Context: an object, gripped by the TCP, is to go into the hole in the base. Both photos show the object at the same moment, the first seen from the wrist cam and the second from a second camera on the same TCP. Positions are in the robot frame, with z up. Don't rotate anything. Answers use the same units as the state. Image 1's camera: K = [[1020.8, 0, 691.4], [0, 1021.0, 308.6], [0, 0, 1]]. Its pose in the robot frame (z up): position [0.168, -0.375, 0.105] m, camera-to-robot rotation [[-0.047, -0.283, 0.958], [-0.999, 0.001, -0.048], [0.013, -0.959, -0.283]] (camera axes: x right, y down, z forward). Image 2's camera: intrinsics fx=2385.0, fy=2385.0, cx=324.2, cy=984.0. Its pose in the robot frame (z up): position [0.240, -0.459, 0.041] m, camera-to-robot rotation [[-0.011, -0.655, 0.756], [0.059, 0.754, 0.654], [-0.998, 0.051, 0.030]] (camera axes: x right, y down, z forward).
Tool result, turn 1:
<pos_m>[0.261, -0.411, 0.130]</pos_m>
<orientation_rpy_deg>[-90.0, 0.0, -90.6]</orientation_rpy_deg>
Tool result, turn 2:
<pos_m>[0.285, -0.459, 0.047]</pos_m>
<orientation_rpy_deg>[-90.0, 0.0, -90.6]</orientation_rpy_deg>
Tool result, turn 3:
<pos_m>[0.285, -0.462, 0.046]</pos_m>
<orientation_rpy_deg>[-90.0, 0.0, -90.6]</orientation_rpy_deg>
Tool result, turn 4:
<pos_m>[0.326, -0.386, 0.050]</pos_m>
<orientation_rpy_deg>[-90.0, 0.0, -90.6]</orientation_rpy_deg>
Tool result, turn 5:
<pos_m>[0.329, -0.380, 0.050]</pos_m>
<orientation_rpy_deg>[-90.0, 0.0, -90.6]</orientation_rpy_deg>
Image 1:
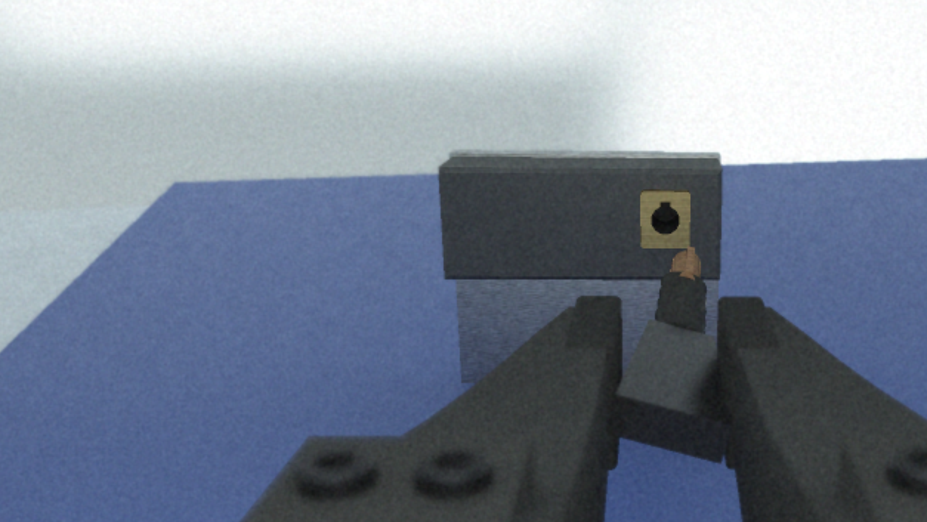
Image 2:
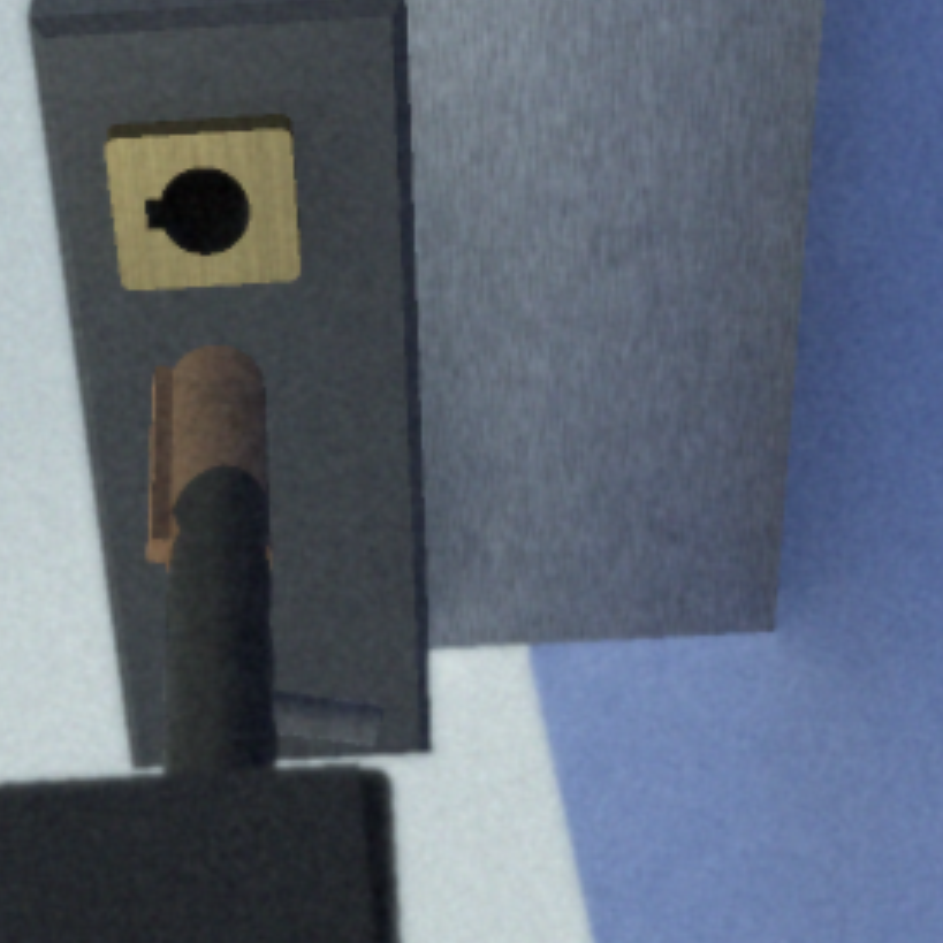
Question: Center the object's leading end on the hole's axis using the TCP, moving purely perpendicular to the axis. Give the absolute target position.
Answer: [0.329, -0.376, 0.052]
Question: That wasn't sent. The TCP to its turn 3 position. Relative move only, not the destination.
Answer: [-0.044, -0.082, -0.004]
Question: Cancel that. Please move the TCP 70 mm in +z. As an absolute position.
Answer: [0.329, -0.380, 0.120]
